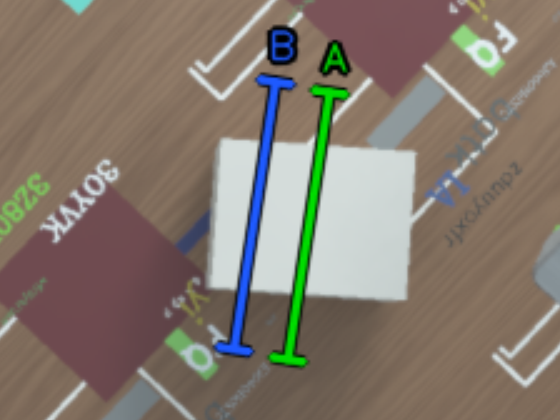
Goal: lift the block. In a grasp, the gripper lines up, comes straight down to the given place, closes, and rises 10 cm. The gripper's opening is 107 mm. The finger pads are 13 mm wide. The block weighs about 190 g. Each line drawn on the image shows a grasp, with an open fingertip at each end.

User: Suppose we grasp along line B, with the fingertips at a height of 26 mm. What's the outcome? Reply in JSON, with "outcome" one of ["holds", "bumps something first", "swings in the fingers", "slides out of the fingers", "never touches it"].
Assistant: {"outcome": "holds"}
